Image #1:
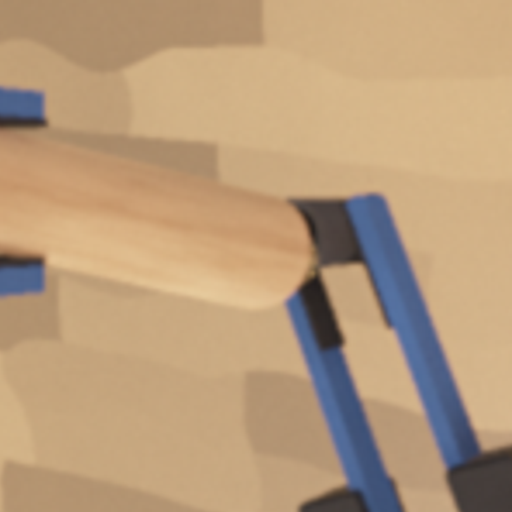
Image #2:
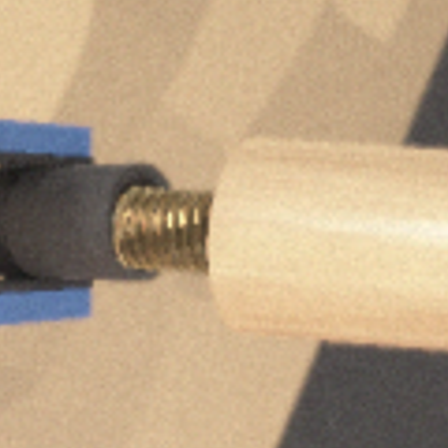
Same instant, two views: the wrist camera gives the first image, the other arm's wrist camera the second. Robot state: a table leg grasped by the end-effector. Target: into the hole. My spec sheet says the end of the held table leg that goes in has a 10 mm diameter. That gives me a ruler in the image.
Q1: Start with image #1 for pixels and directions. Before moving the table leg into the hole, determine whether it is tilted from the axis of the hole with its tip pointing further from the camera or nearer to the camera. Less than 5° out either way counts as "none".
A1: none
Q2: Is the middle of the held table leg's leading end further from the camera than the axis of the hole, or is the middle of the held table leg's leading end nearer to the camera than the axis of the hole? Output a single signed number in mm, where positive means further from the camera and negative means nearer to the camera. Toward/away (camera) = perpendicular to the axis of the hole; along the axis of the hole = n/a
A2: -2.2
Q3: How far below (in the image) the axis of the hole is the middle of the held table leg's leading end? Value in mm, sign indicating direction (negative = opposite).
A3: +5.2
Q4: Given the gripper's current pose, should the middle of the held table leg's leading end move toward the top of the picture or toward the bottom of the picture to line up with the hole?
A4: Up
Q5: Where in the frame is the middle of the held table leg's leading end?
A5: [295, 260]
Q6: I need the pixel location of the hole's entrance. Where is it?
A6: [289, 234]
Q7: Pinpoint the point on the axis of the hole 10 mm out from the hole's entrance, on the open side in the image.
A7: [264, 235]
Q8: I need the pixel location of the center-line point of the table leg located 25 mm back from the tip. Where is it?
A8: [230, 244]
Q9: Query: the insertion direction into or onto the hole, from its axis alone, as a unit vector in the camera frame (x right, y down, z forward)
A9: [0.65, 0.01, 0.76]
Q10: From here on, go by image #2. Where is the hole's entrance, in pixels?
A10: [143, 222]
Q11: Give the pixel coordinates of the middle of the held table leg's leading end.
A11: [131, 227]
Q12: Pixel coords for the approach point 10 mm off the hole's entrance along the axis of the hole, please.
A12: [210, 222]
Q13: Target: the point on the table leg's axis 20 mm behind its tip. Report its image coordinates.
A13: [287, 238]
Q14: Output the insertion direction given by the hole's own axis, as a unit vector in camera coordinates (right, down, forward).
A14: [-0.78, 0.00, 0.63]
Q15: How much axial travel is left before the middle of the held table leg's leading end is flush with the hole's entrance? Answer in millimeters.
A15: 2.4 mm
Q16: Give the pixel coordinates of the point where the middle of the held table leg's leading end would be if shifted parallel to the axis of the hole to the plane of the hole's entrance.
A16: [115, 227]
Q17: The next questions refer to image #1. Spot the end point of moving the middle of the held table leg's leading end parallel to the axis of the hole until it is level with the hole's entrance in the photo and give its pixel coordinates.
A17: [301, 259]
